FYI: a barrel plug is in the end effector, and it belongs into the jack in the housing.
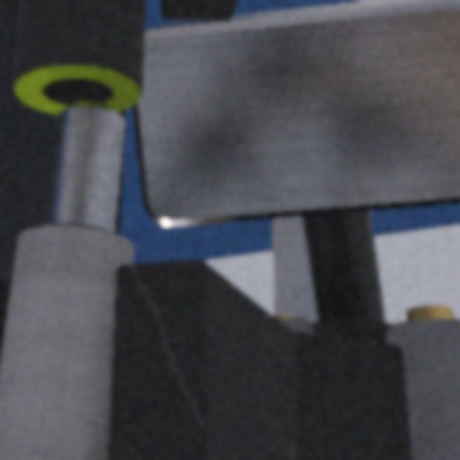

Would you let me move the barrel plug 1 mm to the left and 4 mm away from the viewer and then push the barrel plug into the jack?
No. Tilt the barrel plug's rear end 3° to the right, pivoting on its tip. Then make that move, and push it straight in.
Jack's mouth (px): (78, 92)
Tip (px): (92, 109)
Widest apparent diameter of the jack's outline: 73 px
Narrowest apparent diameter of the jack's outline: 29 px
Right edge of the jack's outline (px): (114, 93)
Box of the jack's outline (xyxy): [41, 77, 114, 106]
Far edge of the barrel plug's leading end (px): (92, 118)
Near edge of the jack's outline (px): (78, 77)
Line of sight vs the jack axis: 66°
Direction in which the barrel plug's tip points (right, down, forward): [0.06, -0.87, 0.48]
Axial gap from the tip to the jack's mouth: 3 mm
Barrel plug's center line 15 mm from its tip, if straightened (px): (82, 295)
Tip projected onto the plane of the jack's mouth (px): (94, 72)
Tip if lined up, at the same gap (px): (75, 128)
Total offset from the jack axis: 4 mm
